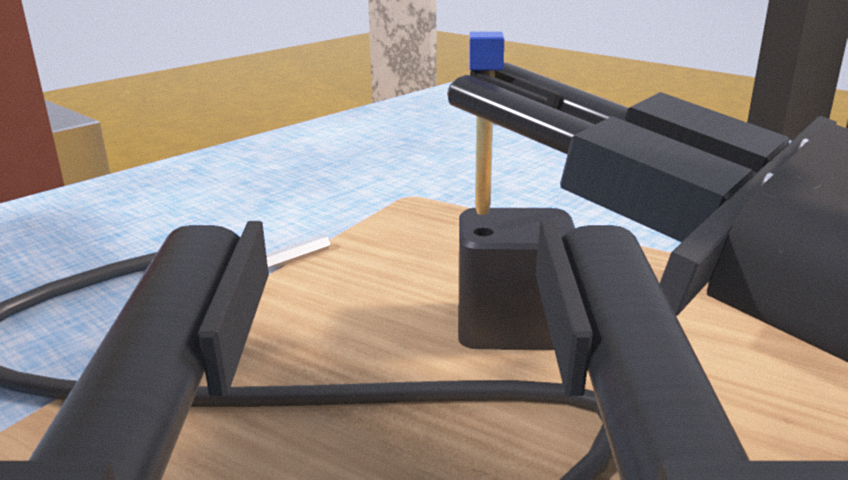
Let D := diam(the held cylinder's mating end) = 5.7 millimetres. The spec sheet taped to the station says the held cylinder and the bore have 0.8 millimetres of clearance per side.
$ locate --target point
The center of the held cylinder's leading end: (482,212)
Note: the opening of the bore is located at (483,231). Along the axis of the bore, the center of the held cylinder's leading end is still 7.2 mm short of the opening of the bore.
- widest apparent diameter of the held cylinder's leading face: 11 px
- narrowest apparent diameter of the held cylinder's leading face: 4 px
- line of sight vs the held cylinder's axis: 67°

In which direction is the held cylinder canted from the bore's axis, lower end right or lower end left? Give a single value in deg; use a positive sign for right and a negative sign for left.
0
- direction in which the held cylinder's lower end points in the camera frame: [0.01, 0.90, 0.43]
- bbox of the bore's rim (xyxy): [473, 227, 493, 236]
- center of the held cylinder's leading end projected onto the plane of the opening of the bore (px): (482,231)
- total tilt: 0°
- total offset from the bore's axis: 1 mm
